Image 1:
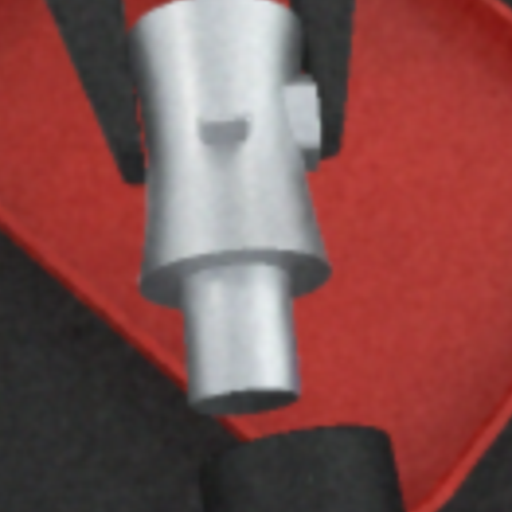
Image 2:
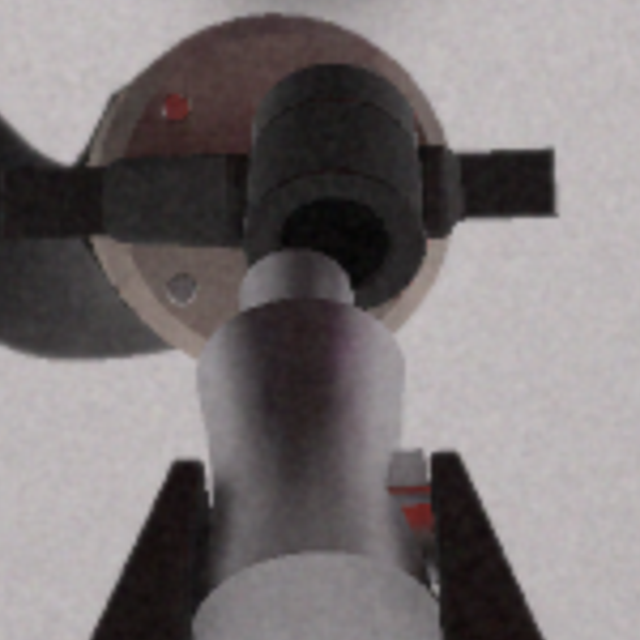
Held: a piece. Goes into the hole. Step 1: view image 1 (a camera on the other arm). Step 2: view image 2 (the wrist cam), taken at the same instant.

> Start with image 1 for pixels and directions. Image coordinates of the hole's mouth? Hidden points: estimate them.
(294, 452)
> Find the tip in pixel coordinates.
(245, 402)
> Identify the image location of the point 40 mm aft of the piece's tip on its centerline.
(218, 78)
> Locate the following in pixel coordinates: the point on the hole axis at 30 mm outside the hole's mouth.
(252, 201)
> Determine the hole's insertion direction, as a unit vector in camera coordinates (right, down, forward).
[0.17, 0.88, -0.44]
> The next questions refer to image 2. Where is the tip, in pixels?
(295, 289)
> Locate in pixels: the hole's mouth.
(334, 246)
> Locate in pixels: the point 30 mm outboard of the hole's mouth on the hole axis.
(333, 436)
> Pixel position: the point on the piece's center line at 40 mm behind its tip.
(314, 587)
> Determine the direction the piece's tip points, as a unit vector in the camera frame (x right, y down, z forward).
[-0.02, -0.50, 0.87]
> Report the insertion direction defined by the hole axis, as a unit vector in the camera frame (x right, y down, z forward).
[0.05, -0.48, 0.88]
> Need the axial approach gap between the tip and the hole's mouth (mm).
6 mm
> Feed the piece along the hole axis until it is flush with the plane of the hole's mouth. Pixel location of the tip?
(296, 257)
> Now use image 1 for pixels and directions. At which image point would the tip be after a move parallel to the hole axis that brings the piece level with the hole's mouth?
(253, 455)
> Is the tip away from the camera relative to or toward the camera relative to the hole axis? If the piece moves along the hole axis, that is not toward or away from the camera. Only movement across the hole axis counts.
Toward
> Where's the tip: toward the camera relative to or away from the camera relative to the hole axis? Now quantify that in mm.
Toward, 2 mm
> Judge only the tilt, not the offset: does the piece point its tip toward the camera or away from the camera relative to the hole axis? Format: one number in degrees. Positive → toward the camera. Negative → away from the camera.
-1.3
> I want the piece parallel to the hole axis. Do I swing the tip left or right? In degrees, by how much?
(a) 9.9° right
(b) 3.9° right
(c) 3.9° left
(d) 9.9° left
b
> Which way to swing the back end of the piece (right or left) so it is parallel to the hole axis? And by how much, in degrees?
Left, 3.9°
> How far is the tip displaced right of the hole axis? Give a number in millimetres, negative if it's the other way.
-4
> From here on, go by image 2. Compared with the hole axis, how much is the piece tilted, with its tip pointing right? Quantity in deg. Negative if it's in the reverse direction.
-3.9
